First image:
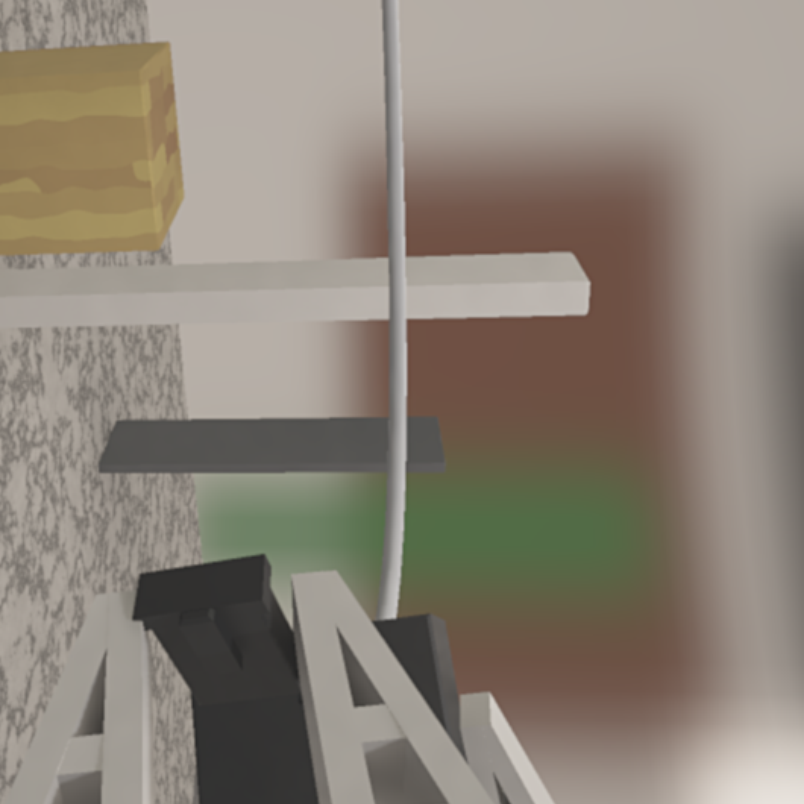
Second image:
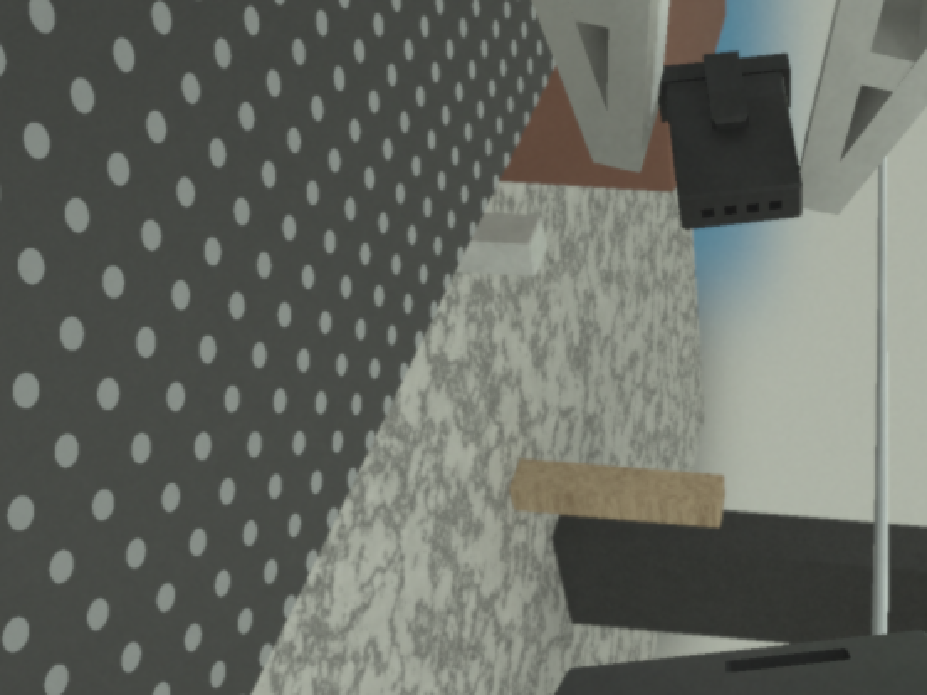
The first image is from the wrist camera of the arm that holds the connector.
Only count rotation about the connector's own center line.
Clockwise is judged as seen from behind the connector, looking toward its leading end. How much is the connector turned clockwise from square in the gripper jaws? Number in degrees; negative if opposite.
9
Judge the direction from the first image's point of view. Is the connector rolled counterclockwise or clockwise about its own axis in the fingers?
clockwise
